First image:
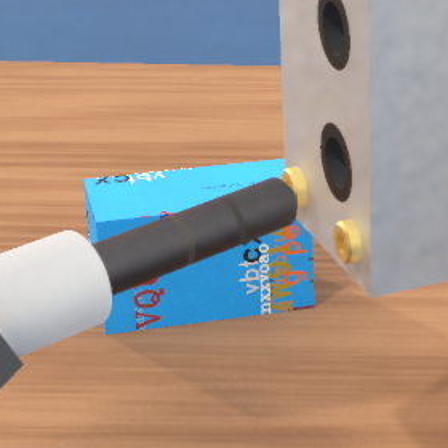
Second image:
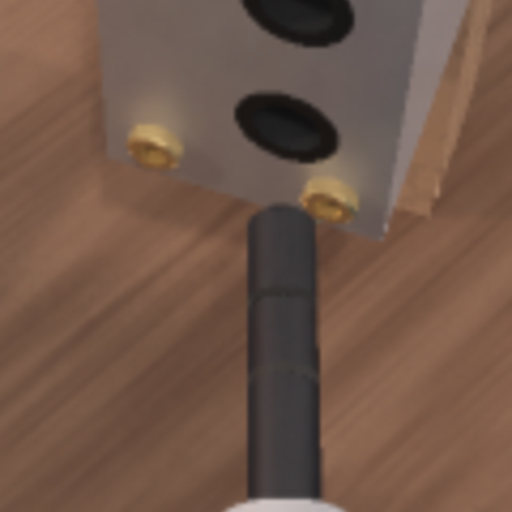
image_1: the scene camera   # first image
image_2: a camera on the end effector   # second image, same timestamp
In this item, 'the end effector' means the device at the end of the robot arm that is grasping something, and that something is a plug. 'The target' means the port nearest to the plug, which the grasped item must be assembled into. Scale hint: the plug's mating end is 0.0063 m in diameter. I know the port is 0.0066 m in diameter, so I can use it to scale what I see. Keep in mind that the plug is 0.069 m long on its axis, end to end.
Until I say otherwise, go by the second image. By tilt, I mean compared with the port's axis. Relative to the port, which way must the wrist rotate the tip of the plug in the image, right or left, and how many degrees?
Right, 19 degrees
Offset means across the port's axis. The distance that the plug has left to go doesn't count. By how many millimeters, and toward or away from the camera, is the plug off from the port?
2.4 mm away from the camera.
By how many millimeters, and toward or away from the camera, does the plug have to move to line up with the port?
2.4 mm toward the camera.
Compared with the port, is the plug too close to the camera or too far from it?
Too far
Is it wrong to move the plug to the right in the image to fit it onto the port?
Yes
